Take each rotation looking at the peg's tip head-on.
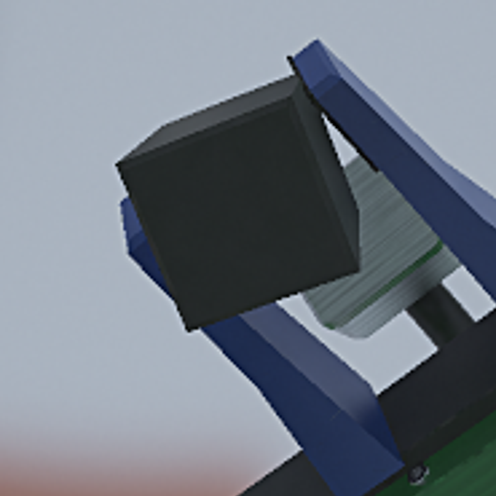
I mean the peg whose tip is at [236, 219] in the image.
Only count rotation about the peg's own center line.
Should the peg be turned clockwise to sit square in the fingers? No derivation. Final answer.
no
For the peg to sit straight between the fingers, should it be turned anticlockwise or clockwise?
anticlockwise
